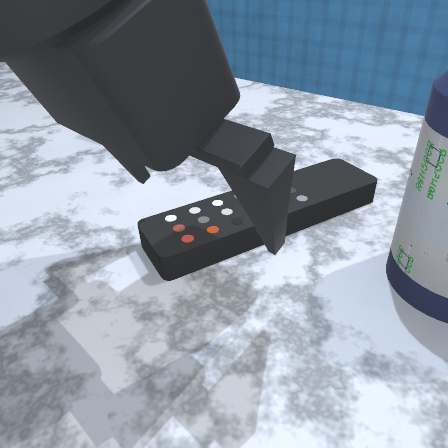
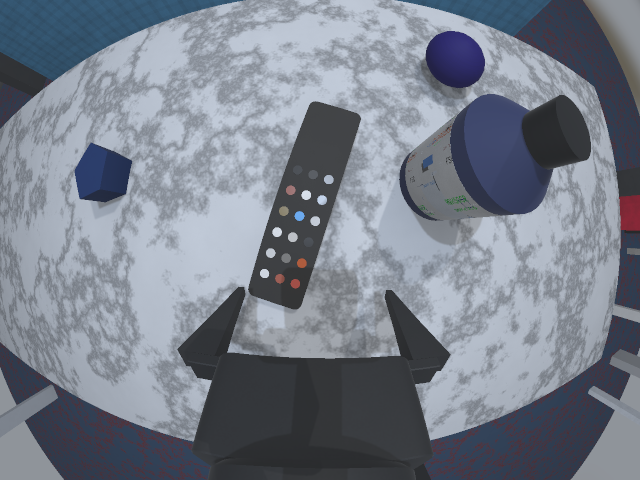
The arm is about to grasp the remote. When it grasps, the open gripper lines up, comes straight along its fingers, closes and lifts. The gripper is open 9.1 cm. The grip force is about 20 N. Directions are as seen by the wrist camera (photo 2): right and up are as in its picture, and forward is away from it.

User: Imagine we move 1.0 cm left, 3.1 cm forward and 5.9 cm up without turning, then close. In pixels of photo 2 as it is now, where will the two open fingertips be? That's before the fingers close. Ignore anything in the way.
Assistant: (244, 205) and (363, 207)

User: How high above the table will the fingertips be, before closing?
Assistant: 1.0 cm

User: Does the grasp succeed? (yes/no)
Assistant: yes

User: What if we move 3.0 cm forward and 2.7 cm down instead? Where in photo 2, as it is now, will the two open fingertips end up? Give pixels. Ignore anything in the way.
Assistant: (257, 316) and (374, 318)

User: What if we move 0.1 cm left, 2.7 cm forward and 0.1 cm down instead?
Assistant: (253, 284) and (374, 287)

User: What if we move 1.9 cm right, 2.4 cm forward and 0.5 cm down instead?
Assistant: (280, 292) and (401, 293)

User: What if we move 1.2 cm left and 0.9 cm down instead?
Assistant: (229, 302) and (367, 306)
